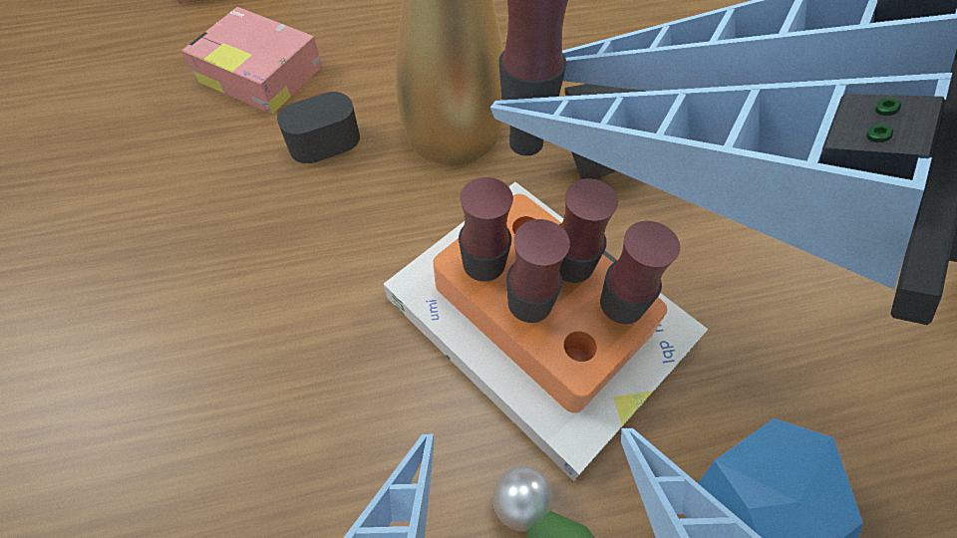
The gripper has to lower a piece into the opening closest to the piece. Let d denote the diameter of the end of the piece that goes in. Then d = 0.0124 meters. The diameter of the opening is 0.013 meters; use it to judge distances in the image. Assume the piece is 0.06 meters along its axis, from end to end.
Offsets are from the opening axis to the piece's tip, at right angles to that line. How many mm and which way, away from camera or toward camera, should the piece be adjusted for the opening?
0.9 mm away from the camera.

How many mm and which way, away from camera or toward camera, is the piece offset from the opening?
0.9 mm toward the camera.

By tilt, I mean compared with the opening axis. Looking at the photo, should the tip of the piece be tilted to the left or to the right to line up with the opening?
To the left.

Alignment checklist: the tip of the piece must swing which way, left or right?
left

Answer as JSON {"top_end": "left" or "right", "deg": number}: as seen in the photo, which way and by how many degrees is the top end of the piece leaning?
{"top_end": "left", "deg": 2}

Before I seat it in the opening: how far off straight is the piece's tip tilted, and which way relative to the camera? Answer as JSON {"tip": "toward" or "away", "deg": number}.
{"tip": "toward", "deg": 3}

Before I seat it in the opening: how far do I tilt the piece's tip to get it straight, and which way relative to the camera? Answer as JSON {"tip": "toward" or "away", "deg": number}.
{"tip": "away", "deg": 3}

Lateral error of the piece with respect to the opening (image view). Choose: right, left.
Left
